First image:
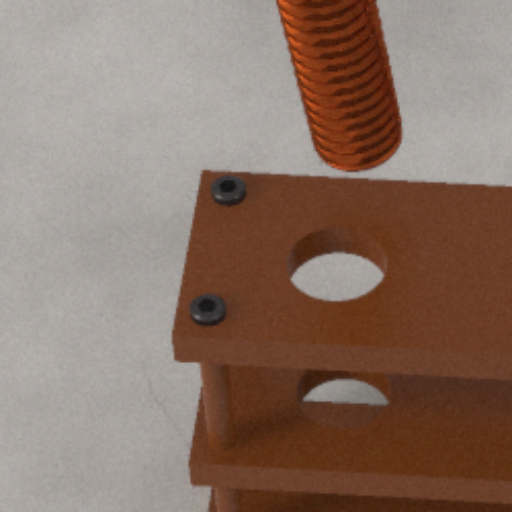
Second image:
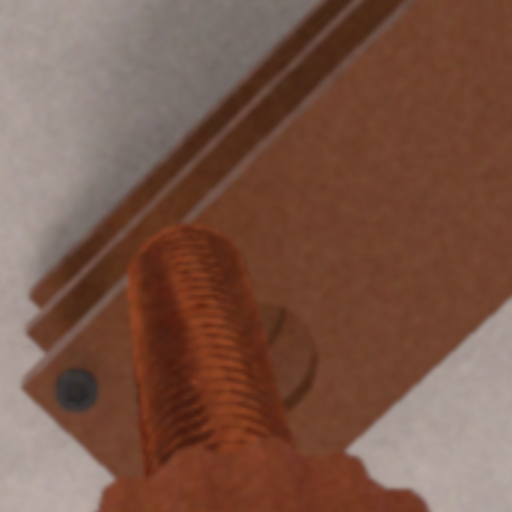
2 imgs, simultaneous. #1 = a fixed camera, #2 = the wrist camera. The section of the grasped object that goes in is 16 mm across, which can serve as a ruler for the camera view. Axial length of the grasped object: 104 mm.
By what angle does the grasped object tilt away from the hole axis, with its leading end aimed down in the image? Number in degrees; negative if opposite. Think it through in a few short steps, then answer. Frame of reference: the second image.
Leading end at (187, 278)
50 mm back along its center line: (215, 443)
If it were straight, that would be at (223, 373)
The difference has a component of 71.9 px down in the image
At about 9.34 px/mm, that's 71.9 / 9.34 = 7.7 mm
Its rear end leans asin(7.7 / 50) = 9° that way, so its leading end points up in the image
=> -9
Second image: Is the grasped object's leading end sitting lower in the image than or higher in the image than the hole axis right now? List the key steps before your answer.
Leading end at (187, 278), hole at (256, 362)
Gap along the axis ≈ 12.4 mm
Pushed straight in, it lands at (181, 260)
Its miss has a component of 101.8 px up in the image
Scale that way ≈ 7.08 px/mm
Offset = 101.8 / 7.08 = 14.4 mm
=> higher
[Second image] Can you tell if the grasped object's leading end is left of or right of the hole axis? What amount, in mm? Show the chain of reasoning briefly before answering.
Leading end at (187, 278), hole at (256, 362)
Gap along the axis ≈ 12.4 mm
Pushed straight in, it lands at (181, 260)
Its miss has a component of 78.3 px left
Scale that way ≈ 7.21 px/mm
Offset = 78.3 / 7.21 = 10.9 mm
=> left, 10.9 mm
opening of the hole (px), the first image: (336, 263)
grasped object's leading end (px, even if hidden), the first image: (358, 139)
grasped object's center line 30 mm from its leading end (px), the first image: (330, 18)
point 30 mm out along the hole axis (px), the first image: (330, 136)
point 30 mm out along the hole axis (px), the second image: (284, 421)
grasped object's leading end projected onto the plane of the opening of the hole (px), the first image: (360, 189)
